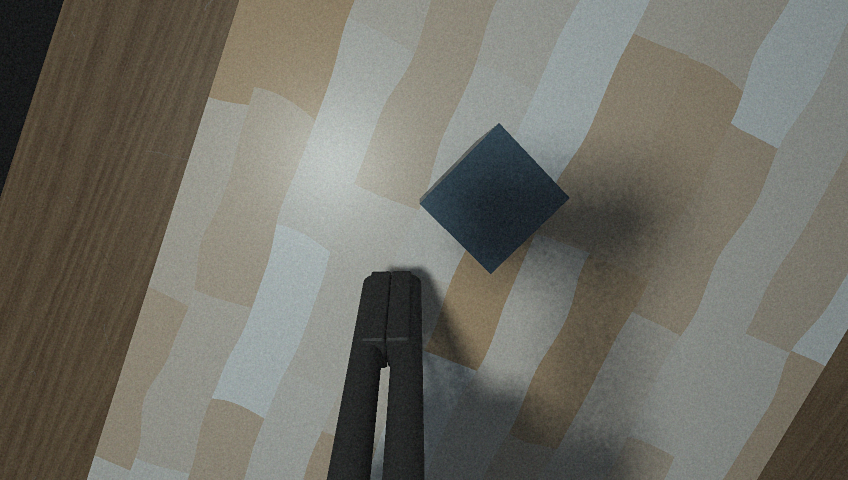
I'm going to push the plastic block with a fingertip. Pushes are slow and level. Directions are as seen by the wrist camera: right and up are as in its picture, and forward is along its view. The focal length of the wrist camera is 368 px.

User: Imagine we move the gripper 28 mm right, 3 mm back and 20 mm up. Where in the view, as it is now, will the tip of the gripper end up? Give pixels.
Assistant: [474, 226]

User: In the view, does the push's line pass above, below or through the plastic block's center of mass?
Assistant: Below it

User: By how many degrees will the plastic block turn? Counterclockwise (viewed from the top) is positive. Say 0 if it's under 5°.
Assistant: 27

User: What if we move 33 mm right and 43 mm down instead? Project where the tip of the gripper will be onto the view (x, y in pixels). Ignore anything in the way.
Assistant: [488, 410]
